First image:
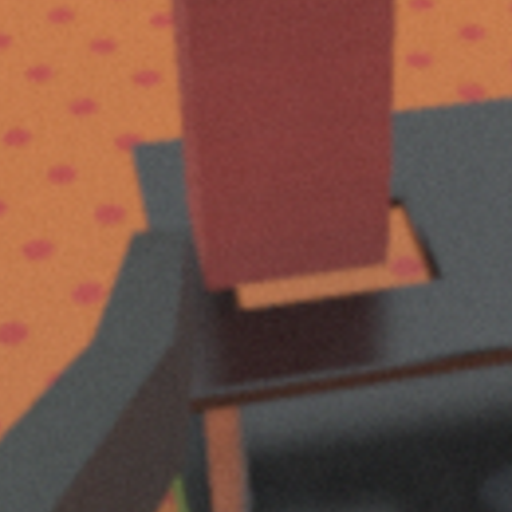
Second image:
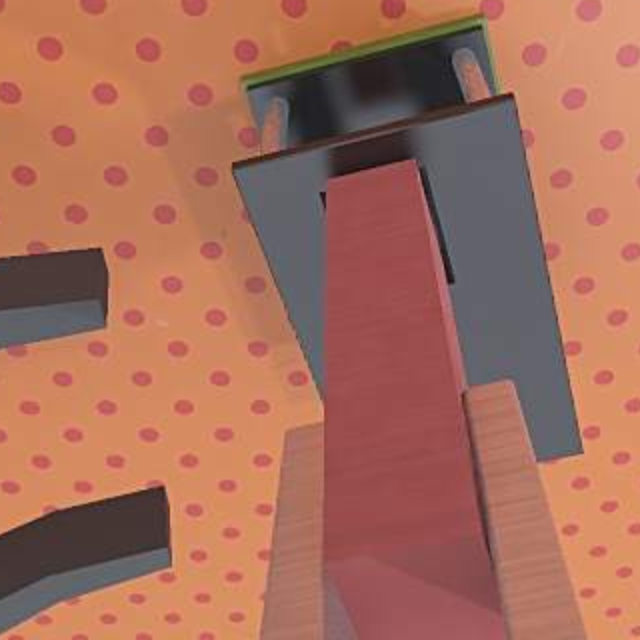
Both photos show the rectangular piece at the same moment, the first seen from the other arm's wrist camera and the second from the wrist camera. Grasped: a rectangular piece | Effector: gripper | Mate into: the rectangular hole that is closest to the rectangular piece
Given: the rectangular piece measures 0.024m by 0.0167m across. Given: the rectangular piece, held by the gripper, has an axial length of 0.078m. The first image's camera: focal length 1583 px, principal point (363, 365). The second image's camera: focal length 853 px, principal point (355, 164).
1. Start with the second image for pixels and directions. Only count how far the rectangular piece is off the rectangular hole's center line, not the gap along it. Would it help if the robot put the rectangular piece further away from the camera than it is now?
Yes
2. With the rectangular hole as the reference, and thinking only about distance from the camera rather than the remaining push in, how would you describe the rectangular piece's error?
Closer to the camera than the target
